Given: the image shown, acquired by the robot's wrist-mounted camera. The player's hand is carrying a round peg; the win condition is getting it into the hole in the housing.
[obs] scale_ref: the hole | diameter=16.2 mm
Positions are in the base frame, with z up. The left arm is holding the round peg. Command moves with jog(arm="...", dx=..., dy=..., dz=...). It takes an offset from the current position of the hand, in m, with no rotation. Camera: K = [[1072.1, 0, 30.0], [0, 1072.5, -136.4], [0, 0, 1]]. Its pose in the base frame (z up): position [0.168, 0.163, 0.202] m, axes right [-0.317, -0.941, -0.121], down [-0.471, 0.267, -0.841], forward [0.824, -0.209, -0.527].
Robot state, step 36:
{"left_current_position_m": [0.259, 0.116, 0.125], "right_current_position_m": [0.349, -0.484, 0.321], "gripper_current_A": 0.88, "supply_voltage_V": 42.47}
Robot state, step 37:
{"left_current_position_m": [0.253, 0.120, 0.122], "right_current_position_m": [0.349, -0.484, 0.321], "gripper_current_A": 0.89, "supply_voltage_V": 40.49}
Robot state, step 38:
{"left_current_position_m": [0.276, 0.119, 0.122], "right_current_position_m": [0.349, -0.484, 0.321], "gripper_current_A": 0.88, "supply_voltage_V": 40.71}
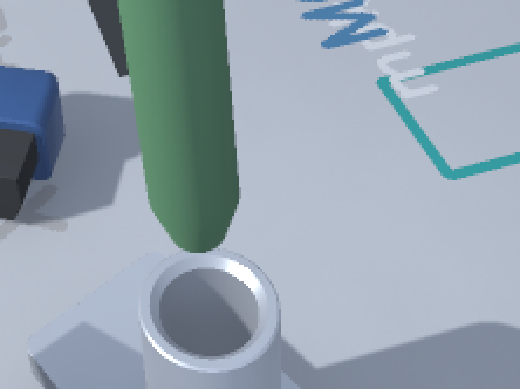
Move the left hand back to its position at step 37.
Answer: jog(arm="left", dx=-0.023, dy=0.001, dz=0.000)
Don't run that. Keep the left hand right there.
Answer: jog(arm="left", dx=0.000, dy=0.000, dz=0.000)
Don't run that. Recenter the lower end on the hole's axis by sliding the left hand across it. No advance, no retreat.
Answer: jog(arm="left", dx=-0.006, dy=0.002, dz=0.000)
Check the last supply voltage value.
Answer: 40.71 V
